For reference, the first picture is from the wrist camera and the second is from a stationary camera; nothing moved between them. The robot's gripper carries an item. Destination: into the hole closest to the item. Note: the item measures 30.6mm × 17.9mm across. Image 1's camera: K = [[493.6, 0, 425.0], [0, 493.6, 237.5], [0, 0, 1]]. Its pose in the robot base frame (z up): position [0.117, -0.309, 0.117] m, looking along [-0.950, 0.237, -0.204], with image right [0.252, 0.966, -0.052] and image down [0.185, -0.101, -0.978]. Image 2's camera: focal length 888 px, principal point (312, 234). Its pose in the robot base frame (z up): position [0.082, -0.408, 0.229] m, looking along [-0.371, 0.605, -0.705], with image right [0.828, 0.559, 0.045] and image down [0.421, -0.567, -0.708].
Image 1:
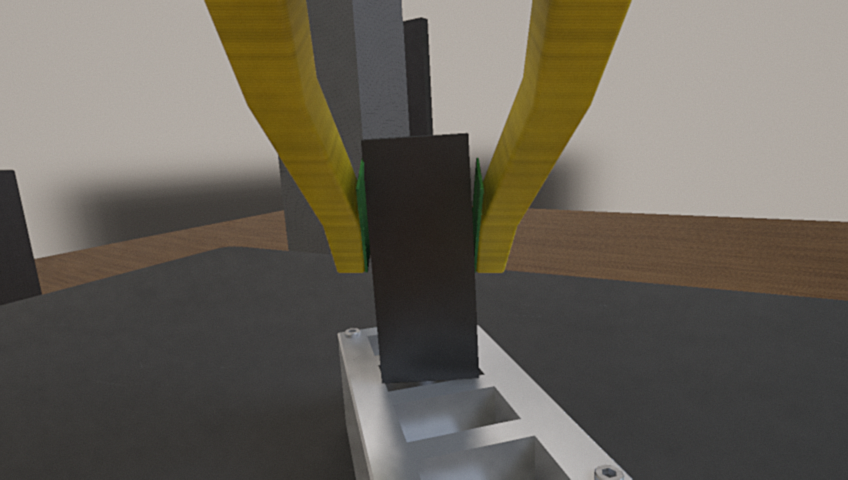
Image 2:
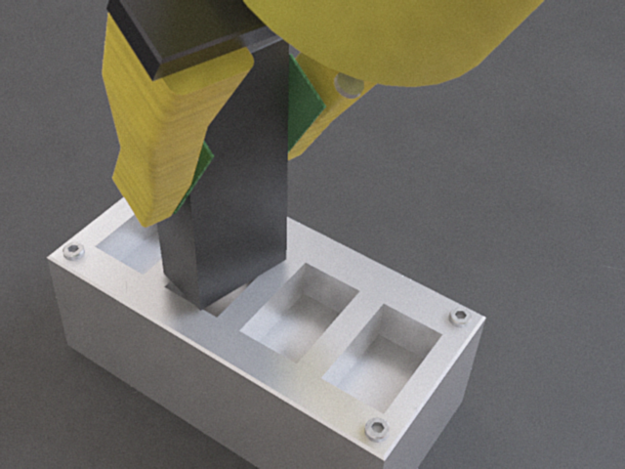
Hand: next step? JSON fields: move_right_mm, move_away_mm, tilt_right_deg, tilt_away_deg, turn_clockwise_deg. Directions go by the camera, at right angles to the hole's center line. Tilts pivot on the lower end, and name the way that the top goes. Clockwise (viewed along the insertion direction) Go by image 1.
{"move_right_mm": -0.2, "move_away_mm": 0.0, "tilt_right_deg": 1, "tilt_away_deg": -1, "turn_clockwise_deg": -15}
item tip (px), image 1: (430, 368)
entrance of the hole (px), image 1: (429, 369)
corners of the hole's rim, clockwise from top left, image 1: (378, 365), (465, 350), (485, 374), (388, 391)
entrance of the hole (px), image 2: (225, 268)
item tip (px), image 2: (225, 267)
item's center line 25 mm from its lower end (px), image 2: (222, 202)
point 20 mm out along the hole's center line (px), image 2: (223, 218)
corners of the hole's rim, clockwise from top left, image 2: (164, 287), (232, 224), (283, 250), (216, 317)
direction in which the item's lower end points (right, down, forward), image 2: [-0.03, 0.71, 0.70]
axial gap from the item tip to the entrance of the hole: 0.4 mm
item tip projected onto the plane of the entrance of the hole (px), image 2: (225, 268)
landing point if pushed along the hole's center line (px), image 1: (430, 369)
